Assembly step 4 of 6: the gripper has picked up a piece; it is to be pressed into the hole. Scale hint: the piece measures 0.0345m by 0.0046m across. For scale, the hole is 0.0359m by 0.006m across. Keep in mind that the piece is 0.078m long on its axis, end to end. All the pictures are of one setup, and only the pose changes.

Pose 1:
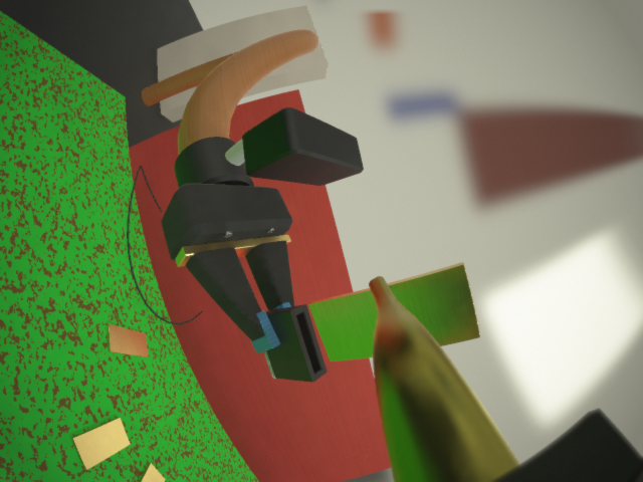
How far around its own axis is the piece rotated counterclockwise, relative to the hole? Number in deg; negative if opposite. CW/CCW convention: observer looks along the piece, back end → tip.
6

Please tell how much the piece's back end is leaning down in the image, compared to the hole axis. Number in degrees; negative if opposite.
-3

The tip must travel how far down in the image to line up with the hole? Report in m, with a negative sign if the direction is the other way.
0.006

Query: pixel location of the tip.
(321, 332)

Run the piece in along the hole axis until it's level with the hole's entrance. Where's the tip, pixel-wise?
(306, 333)

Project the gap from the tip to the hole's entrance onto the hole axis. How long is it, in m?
0.011 m

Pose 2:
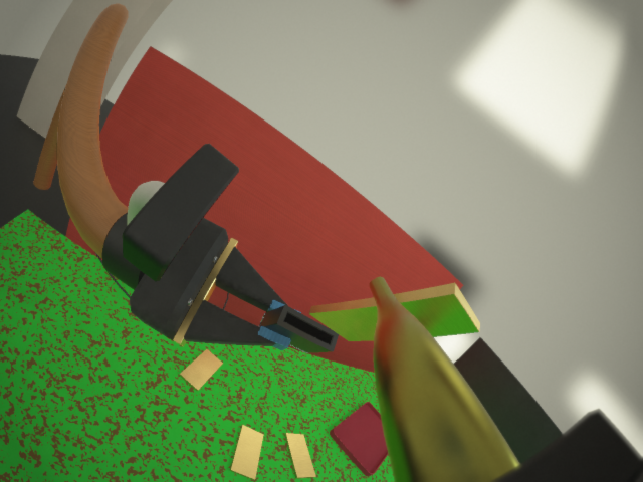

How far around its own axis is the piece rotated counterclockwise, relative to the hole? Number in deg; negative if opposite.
-1

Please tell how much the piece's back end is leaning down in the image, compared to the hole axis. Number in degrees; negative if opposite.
6

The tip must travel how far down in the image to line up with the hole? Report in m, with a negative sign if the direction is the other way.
0.000

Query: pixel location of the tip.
(330, 325)

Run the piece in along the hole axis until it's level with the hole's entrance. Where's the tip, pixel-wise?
(309, 329)

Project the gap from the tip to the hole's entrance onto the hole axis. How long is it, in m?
0.024 m

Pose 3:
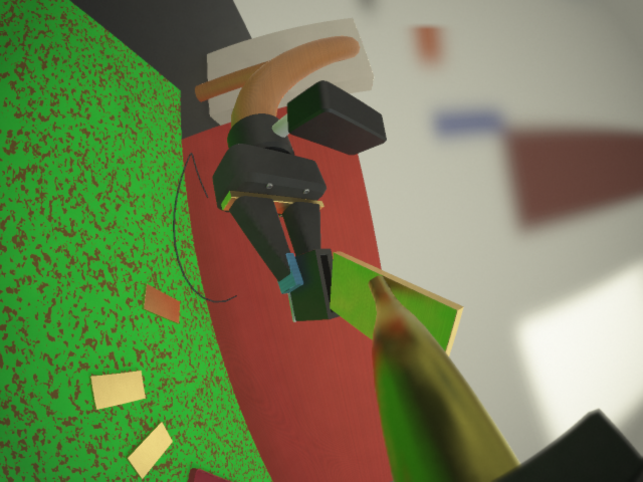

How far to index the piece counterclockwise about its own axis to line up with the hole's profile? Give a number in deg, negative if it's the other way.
-4

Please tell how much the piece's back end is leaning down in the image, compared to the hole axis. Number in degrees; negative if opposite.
27

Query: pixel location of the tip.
(334, 280)

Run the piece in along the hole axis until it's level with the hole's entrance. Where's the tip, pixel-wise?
(321, 283)

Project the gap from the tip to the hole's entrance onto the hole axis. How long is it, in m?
0.011 m

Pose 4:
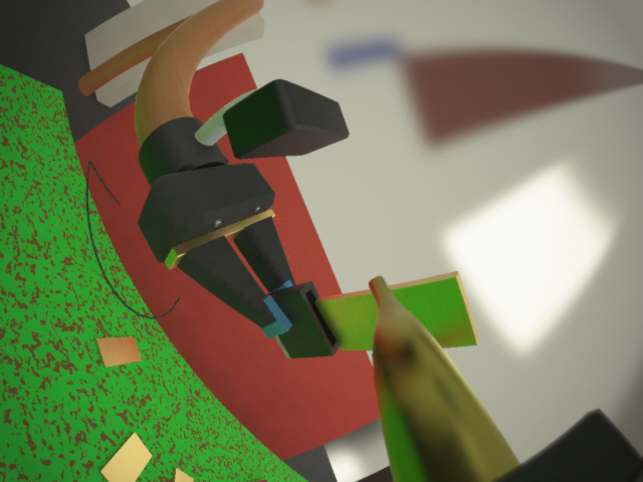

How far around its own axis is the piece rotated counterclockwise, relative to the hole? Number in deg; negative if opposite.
3

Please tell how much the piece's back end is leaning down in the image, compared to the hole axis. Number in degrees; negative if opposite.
4

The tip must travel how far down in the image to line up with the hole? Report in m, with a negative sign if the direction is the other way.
-0.004

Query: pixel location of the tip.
(330, 324)

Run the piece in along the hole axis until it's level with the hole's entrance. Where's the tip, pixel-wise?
(327, 325)

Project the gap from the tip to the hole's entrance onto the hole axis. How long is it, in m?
0.003 m

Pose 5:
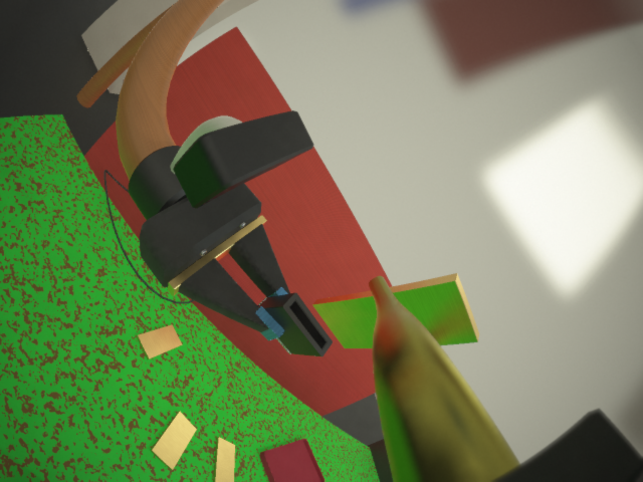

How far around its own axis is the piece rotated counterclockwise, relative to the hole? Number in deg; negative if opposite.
0

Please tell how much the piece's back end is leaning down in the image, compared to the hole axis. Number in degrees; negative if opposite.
0

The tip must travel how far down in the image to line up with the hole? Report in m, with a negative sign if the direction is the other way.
0.000

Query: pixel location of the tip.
(330, 324)

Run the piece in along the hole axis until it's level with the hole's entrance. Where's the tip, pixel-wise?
(309, 325)

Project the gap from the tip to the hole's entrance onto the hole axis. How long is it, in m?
0.019 m

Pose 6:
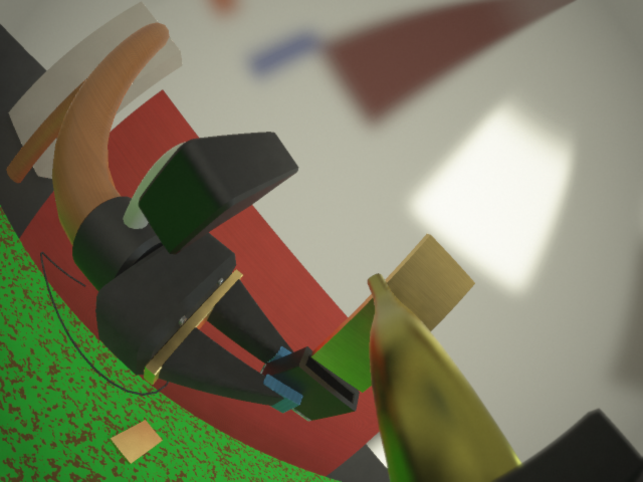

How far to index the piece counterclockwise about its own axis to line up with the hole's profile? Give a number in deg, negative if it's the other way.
3

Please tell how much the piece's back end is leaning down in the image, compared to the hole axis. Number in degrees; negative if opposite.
-20

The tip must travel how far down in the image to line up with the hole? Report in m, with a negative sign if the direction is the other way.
0.003

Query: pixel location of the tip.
(337, 373)

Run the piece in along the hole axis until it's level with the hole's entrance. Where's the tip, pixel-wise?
(331, 376)

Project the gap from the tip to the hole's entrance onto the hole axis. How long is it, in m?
0.004 m

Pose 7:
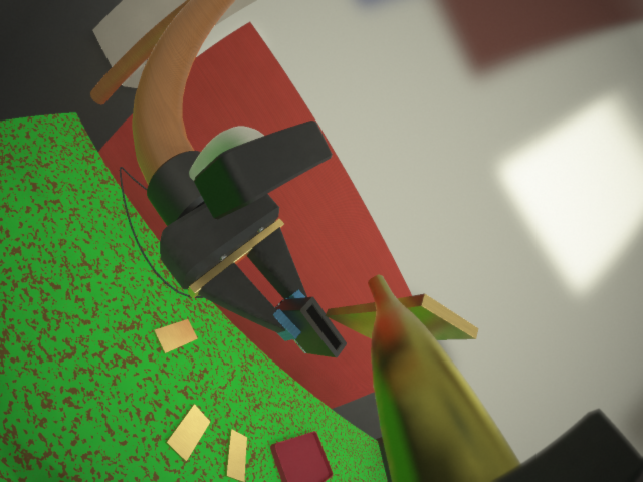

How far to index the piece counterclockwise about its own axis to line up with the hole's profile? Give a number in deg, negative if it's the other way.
-21

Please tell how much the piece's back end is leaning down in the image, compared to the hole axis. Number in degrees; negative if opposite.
0

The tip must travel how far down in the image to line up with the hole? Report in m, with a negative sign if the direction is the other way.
0.003

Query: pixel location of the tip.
(350, 324)

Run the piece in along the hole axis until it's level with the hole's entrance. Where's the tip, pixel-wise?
(329, 324)

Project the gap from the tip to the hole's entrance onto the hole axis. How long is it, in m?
0.018 m

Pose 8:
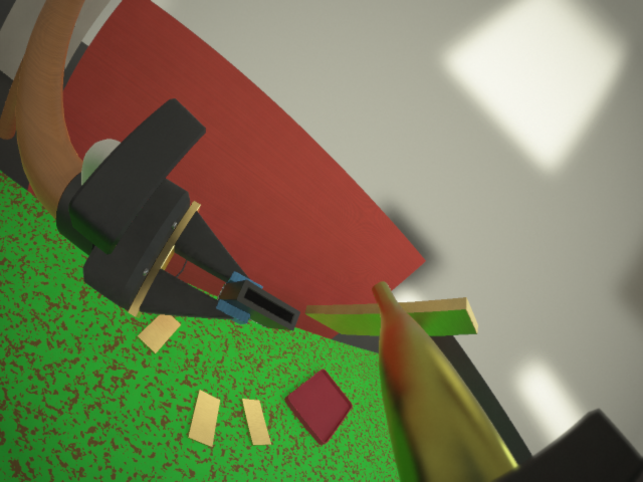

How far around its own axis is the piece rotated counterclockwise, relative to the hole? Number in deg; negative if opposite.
3

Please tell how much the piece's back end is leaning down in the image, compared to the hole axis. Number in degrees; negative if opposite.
1

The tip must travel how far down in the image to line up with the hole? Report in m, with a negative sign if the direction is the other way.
-0.008

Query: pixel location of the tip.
(325, 321)

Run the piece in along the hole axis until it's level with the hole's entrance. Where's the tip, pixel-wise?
(293, 319)

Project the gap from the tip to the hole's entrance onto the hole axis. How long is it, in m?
0.030 m
